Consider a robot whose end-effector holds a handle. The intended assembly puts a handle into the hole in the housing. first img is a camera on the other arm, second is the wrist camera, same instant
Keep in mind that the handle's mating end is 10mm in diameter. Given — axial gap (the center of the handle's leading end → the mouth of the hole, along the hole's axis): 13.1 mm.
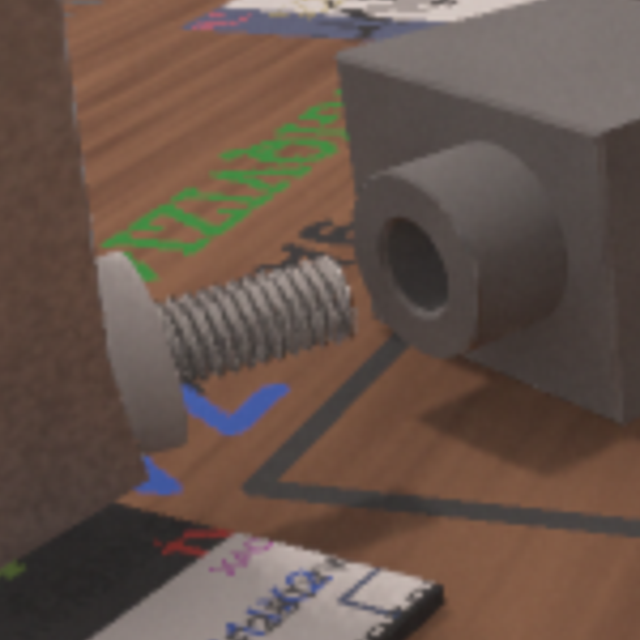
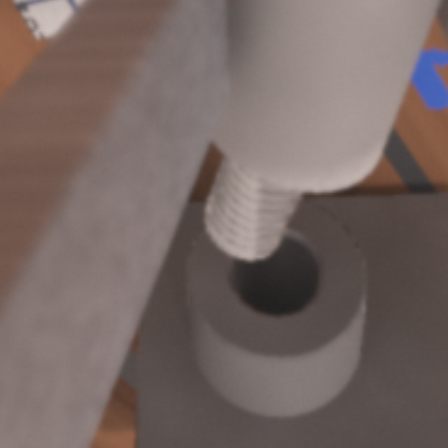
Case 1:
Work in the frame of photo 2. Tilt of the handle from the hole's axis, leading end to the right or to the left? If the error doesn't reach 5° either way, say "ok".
left
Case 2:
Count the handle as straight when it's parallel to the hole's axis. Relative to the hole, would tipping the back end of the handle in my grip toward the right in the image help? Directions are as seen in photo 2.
No
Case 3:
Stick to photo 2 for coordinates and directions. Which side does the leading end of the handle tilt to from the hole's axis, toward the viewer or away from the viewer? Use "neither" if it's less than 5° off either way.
neither
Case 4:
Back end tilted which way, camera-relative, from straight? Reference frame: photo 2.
Away from the camera.
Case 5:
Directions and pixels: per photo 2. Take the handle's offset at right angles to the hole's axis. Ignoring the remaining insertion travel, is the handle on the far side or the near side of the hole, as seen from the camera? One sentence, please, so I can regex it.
It is on the near side.
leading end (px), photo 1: (340, 297)
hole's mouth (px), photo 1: (412, 268)
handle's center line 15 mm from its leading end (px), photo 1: (202, 335)
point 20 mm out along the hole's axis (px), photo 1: (265, 325)
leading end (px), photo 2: (242, 224)
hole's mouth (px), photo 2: (275, 270)
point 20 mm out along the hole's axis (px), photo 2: (276, 171)
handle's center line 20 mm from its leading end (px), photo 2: (288, 111)
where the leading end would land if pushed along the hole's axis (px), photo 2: (244, 285)
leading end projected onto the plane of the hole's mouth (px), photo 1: (434, 260)
